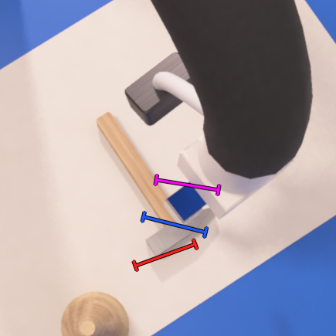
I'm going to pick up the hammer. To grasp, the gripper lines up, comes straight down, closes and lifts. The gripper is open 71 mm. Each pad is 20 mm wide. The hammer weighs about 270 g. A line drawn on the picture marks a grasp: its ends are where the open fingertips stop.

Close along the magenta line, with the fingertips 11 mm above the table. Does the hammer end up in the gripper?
No
